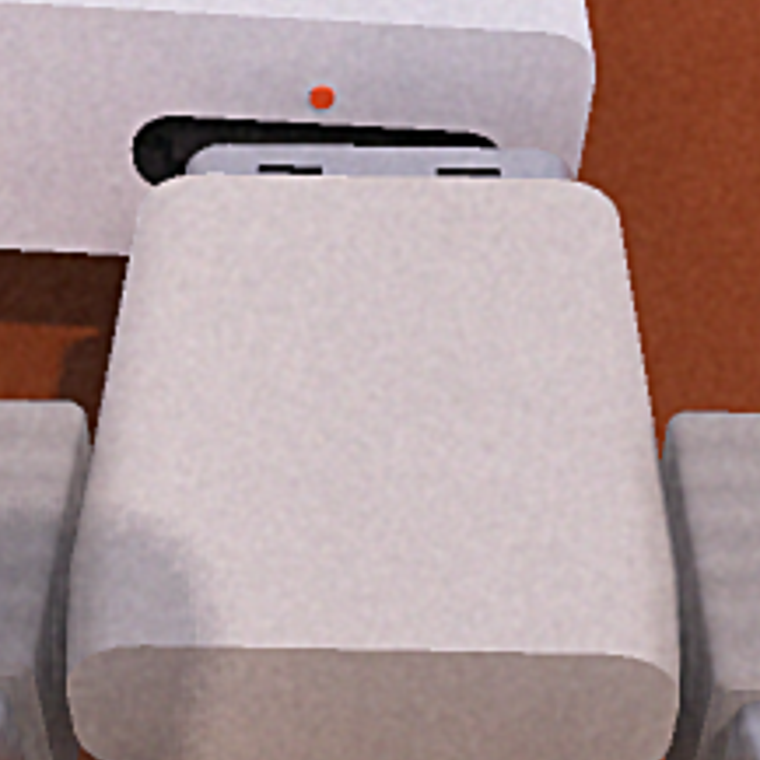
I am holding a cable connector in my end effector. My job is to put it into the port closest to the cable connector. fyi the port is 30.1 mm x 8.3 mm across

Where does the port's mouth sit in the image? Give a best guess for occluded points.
(318, 163)
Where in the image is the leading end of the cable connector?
(378, 183)
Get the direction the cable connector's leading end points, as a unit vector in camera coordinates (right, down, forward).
[0.02, -0.59, 0.80]
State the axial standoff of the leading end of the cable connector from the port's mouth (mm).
6 mm
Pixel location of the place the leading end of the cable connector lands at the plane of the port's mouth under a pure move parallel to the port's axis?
(379, 134)
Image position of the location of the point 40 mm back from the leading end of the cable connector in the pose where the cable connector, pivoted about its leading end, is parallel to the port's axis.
(372, 663)
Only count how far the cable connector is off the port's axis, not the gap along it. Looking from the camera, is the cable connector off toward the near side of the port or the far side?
Near side
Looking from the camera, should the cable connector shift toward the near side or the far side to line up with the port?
Far side
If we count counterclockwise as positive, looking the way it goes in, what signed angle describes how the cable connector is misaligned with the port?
3°
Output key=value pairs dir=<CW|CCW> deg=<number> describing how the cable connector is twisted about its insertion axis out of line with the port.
dir=CCW deg=3
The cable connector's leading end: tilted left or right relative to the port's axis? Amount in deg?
0°
